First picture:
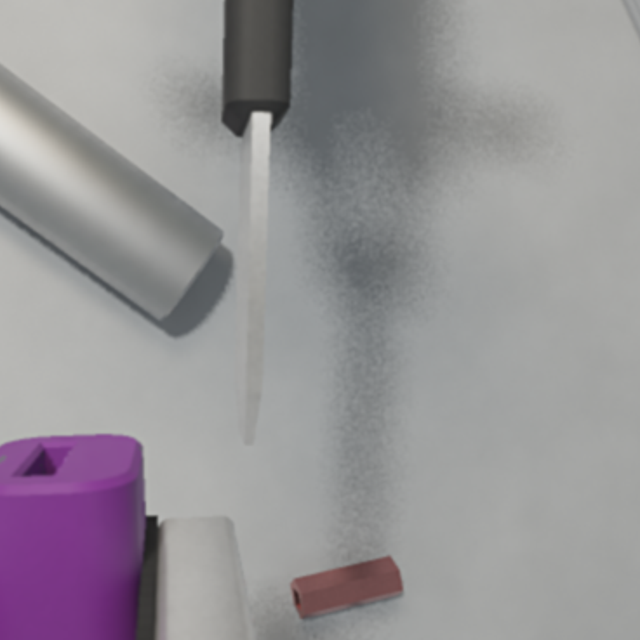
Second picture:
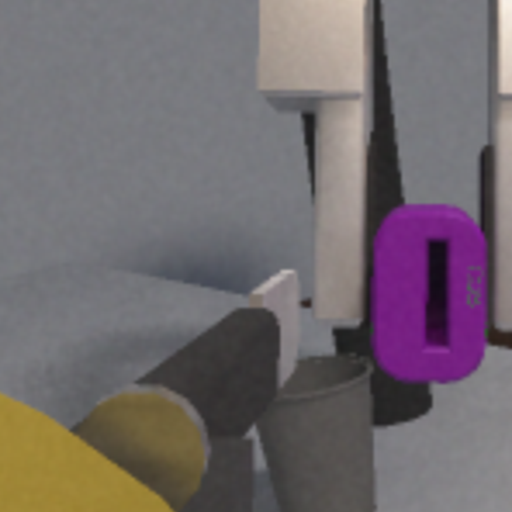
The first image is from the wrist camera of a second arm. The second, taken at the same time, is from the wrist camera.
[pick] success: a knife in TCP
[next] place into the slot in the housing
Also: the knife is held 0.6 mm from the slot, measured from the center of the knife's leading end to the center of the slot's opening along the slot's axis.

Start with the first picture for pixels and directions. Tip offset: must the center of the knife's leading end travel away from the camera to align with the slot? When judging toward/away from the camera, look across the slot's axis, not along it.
no
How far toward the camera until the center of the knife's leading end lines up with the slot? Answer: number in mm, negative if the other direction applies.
3
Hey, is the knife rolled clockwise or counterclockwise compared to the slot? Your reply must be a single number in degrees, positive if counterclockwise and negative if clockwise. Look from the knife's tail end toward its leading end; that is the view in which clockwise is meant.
0.0
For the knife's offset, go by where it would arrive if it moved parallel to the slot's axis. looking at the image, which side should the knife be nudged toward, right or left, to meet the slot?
left
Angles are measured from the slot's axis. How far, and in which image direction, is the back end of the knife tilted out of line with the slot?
3.3° to the right
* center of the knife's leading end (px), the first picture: (245, 439)
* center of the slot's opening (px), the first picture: (47, 457)
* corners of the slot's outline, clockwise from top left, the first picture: (44, 442), (72, 441), (50, 474), (16, 475)
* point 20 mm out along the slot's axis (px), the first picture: (39, 300)
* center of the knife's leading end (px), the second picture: (296, 312)
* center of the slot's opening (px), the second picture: (437, 294)
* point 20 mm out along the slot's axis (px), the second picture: (439, 309)
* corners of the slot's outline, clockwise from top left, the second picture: (427, 240), (448, 241), (447, 348), (425, 348)
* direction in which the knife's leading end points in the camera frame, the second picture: [0.09, 0.01, 1.00]
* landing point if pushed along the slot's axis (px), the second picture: (296, 312)
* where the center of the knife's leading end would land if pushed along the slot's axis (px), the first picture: (245, 443)
